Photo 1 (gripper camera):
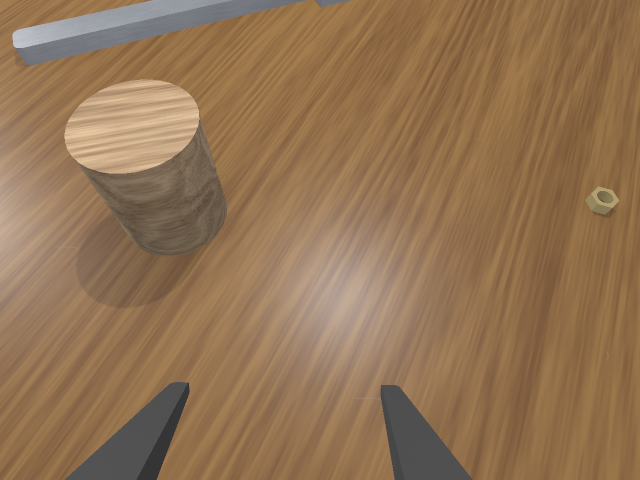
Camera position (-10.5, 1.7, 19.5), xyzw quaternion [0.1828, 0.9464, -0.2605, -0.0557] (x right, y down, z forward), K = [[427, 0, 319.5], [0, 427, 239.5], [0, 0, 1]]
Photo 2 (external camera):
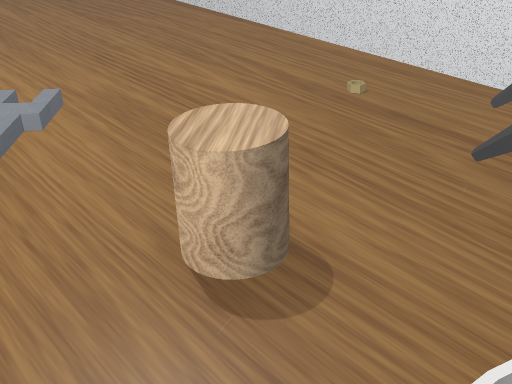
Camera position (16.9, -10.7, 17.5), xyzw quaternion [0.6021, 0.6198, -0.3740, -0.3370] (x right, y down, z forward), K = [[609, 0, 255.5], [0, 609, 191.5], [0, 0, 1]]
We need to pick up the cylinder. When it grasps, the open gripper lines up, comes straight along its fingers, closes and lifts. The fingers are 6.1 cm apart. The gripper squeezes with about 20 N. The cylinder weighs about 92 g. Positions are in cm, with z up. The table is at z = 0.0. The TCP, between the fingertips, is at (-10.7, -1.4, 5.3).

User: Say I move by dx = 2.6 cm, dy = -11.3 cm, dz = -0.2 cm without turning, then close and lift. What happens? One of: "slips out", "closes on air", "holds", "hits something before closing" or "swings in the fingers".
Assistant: holds

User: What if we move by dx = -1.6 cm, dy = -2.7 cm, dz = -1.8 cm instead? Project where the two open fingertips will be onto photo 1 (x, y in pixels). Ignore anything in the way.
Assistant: (224, 315) and (379, 317)

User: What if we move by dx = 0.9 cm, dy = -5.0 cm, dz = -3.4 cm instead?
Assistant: (161, 301) and (300, 303)

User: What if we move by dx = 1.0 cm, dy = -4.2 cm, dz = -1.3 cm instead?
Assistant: (146, 300) and (304, 302)

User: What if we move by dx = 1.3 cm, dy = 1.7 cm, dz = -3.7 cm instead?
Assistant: (189, 467) and (355, 469)

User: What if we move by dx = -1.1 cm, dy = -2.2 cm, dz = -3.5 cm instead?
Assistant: (223, 345) and (369, 347)

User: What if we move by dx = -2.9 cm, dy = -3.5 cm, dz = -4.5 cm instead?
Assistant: (258, 310) and (390, 312)

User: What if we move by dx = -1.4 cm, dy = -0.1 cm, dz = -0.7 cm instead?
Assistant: (234, 373) and (414, 375)
